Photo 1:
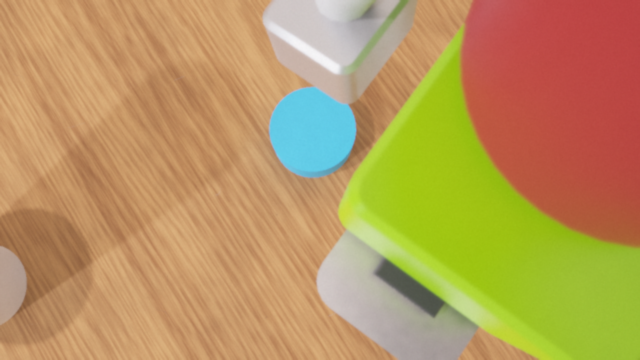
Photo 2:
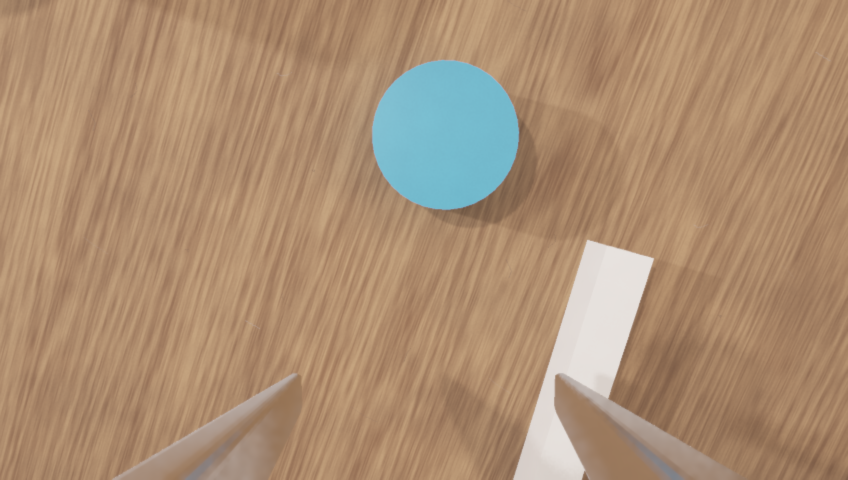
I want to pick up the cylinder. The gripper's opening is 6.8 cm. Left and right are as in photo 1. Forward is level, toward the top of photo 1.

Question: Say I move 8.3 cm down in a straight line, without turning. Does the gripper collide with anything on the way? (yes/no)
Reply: no
